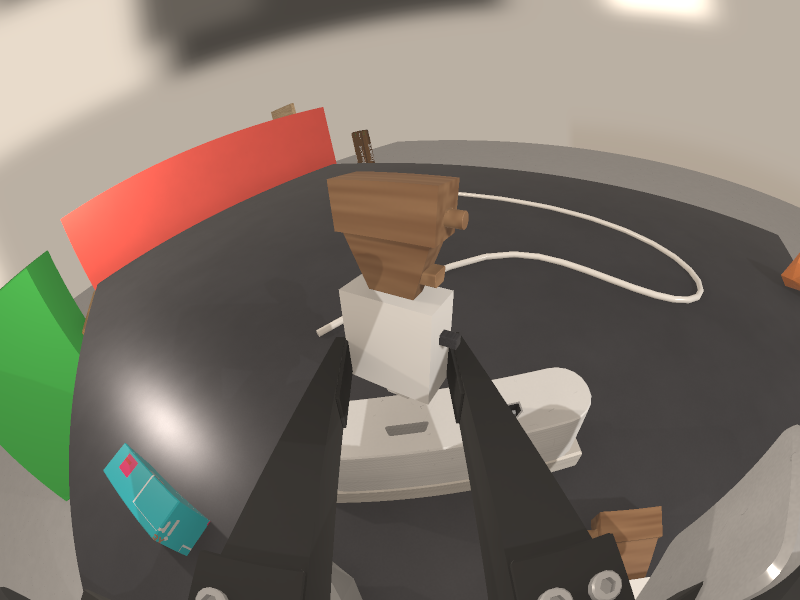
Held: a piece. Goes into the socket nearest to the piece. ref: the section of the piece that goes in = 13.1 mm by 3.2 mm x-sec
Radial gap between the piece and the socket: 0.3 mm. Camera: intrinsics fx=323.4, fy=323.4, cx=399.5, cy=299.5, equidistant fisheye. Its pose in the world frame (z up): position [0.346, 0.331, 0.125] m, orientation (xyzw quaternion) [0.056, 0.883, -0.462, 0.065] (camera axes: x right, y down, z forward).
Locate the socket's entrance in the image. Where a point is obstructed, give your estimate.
(406, 428)
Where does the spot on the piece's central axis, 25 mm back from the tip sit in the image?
(396, 324)
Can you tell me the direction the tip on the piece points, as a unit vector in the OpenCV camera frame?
[0.03, 0.86, 0.51]
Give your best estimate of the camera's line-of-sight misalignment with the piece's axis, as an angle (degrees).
42.8
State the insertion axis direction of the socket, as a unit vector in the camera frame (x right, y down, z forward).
[0.17, 0.81, 0.56]
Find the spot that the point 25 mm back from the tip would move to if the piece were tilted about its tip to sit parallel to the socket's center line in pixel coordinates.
(382, 329)
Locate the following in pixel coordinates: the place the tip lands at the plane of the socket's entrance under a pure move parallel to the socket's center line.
(405, 413)
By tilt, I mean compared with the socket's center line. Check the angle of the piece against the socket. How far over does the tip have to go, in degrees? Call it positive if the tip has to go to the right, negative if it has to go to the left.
+8.7°
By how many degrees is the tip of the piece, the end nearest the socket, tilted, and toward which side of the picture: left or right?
8.7° to the left
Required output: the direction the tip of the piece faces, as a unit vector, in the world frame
[0.14, 0.07, -0.99]
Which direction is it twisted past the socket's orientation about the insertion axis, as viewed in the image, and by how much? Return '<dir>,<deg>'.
clockwise,31.9
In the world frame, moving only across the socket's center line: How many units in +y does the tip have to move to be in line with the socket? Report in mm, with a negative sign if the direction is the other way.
+5.9
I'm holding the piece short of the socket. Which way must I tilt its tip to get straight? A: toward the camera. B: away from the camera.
B
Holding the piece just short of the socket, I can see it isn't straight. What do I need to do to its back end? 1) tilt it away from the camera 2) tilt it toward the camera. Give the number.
2
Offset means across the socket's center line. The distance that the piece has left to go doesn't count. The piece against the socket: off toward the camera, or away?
away
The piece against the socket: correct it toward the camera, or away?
toward the camera
